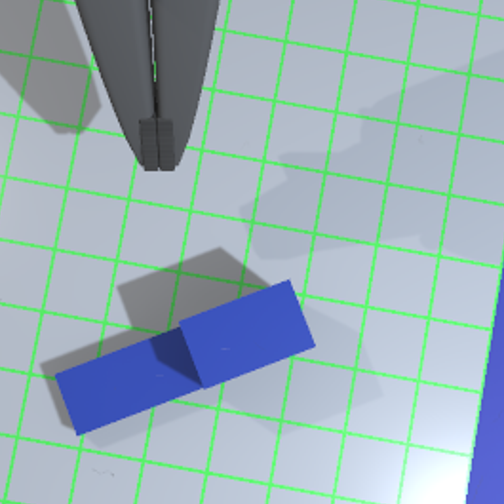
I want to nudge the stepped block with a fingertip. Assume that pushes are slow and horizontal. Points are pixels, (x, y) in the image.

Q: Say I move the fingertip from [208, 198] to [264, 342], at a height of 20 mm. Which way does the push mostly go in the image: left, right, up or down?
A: down

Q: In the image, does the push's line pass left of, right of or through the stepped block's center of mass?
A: Right of it

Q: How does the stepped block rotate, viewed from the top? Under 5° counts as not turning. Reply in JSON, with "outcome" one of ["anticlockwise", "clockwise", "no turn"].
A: {"outcome": "clockwise"}
